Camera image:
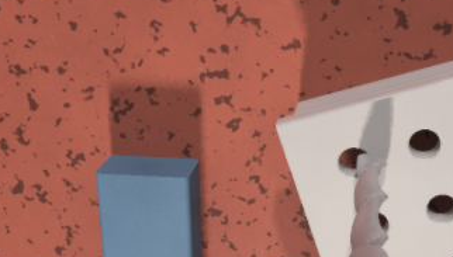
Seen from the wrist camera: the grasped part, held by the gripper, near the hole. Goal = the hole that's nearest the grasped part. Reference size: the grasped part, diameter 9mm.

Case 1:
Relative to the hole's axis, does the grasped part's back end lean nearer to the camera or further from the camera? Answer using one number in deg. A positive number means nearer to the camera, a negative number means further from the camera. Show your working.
Leading end at [372, 161]
50 mm back along its center line: [369, 243]
If it were straight, that would be at [369, 243]
The difference has a component of 0.0 px nearer to the camera
At about 3.91 px/mm, that's 0.0 / 3.91 = 0.0 mm
Its back end leans asin(0.0 / 50) = 0° that way
=> 0

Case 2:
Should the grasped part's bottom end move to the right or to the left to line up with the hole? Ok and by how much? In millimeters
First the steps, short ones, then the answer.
Leading end at [372, 161], hole at [353, 162]
Gap along the axis ≈ 1.2 mm
Pushed straight in, it lands at [372, 159]
Its miss has a component of 18.0 px to the right
Scale that way ≈ 3.43 px/mm
Offset = 18.0 / 3.43 = 5.2 mm
=> Left, 5.2 mm

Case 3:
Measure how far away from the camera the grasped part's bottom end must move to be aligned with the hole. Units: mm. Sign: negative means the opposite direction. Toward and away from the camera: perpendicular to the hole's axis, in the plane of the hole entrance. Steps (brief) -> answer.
Leading end at [372, 161], hole at [353, 162]
Gap along the axis ≈ 1.2 mm
Pushed straight in, it lands at [372, 159]
Its miss has a component of 3.9 px nearer to the camera
Scale that way ≈ 3.18 px/mm
Offset = 3.9 / 3.18 = 1.2 mm
=> 1.2

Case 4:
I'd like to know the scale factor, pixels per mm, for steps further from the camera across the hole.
3.2

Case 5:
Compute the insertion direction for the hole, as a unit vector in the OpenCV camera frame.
[0.05, -0.34, 0.94]
